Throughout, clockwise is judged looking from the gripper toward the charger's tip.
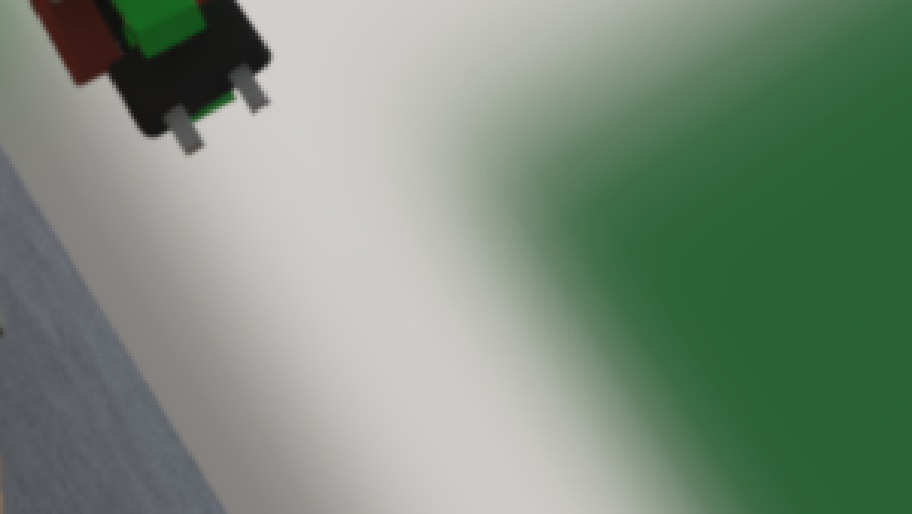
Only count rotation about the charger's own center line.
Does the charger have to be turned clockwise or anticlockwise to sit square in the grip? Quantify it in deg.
anticlockwise, 7 deg
